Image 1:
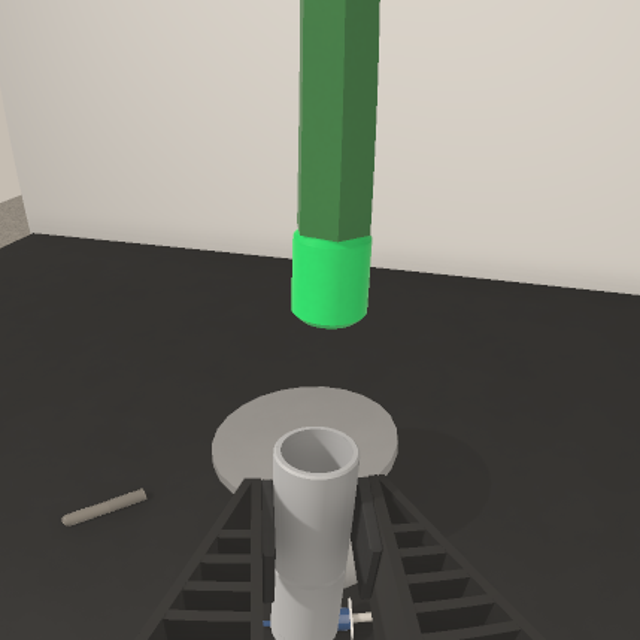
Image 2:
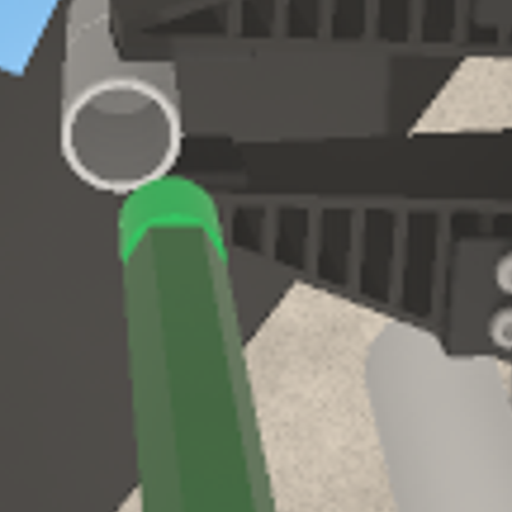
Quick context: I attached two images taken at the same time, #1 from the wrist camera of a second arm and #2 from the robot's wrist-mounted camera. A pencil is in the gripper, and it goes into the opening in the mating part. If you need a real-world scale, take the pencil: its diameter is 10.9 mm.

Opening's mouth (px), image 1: (317, 450)
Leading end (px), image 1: (328, 314)
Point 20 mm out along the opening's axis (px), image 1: (322, 349)
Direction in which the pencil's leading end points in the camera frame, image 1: [0.00, 0.93, 0.36]
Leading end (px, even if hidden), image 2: (168, 220)
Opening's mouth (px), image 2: (121, 135)
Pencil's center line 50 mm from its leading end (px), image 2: (198, 433)
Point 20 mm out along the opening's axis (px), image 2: (122, 192)
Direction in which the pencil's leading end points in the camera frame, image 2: [-0.03, -0.35, 0.94]
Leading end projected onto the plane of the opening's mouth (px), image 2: (160, 136)
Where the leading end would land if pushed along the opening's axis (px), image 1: (319, 467)
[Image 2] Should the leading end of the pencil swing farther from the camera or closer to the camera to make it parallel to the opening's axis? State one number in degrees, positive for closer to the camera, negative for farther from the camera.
0
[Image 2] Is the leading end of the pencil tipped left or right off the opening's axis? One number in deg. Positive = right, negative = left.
-1
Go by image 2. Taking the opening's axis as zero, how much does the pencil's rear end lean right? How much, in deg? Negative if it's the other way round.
1
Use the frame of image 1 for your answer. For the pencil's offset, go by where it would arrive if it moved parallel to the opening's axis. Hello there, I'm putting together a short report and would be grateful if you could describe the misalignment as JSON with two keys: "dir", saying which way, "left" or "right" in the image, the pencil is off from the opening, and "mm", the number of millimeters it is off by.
{"dir": "right", "mm": 0.7}
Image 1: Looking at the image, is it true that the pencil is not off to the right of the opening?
No
